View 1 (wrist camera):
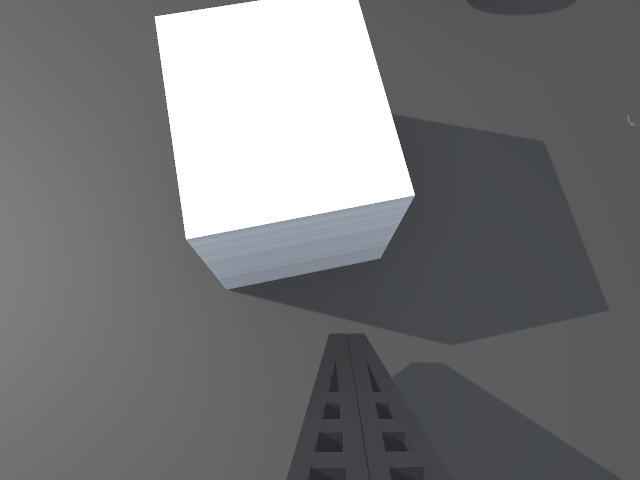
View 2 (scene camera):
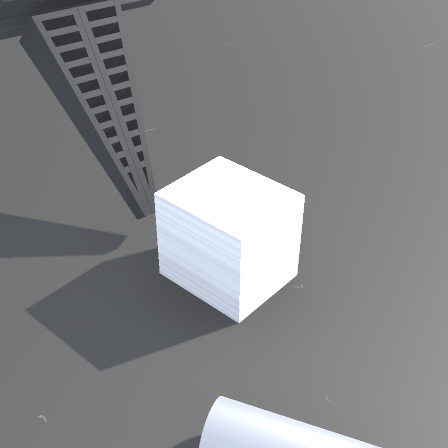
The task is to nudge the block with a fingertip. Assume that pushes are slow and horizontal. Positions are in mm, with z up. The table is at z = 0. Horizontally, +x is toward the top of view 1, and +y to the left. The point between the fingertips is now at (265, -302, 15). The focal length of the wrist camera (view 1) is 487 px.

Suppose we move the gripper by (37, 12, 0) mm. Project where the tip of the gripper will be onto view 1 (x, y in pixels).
(300, 218)

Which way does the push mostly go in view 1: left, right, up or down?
up

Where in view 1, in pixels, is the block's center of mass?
(283, 154)

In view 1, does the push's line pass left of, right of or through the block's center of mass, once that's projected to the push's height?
Through it

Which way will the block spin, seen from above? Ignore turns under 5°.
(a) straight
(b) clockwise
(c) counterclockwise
a
